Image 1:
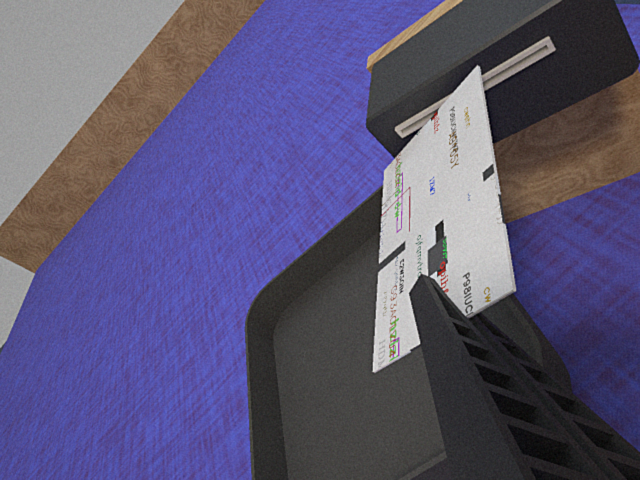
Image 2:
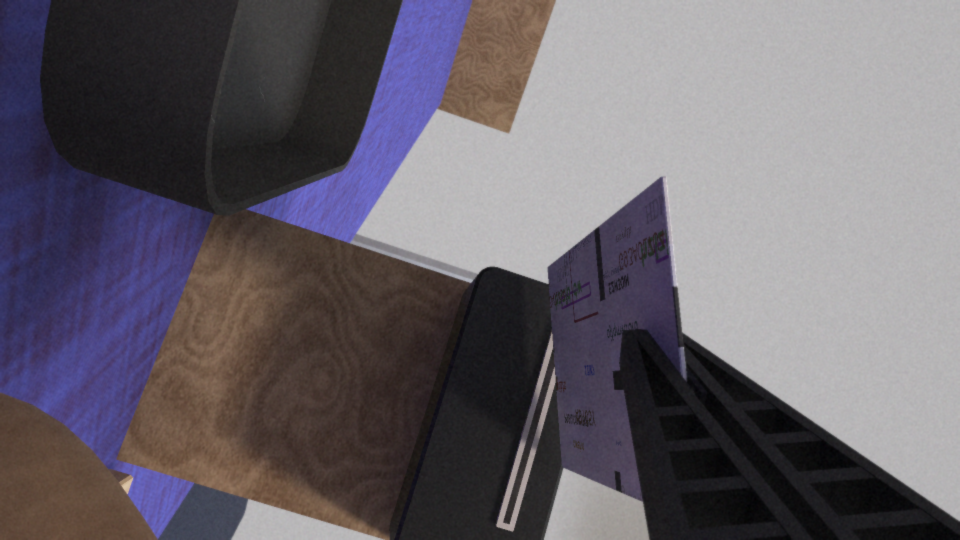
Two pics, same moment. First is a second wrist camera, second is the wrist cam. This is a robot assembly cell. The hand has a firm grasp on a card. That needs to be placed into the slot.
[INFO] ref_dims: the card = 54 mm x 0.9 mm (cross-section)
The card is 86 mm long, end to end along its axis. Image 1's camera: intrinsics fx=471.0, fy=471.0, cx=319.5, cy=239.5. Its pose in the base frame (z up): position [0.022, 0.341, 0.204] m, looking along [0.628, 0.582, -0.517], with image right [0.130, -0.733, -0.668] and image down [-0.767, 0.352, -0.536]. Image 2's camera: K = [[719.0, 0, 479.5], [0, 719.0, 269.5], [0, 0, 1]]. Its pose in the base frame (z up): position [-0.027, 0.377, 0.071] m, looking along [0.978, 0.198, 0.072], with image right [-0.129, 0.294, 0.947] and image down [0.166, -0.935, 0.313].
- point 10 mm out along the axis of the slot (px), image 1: (469, 110)
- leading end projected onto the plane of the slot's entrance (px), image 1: (426, 116)
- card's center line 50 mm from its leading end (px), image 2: (611, 355)
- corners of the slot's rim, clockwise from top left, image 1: (401, 129), (544, 45), (547, 50), (404, 133)
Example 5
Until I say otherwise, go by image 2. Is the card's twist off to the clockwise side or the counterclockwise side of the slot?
counterclockwise
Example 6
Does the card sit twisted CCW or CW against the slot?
It sits twisted 20° CCW.
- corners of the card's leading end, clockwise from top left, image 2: (547, 272), (550, 272), (564, 461), (561, 461)
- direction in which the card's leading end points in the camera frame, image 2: [-0.12, 0.17, 0.98]
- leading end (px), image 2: (555, 364)
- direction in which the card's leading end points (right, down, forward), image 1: [0.12, -0.77, 0.63]
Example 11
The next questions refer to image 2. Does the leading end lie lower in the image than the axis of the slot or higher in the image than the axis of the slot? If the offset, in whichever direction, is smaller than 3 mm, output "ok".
higher
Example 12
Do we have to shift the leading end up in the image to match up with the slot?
no
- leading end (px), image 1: (426, 124)
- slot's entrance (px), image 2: (534, 422)
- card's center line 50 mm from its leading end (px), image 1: (429, 228)
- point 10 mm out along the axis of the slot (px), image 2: (542, 424)
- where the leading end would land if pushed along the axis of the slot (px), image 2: (552, 365)
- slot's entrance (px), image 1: (467, 93)
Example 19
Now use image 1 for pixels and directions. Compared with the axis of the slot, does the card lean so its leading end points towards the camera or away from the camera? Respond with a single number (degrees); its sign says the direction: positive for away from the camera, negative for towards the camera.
0
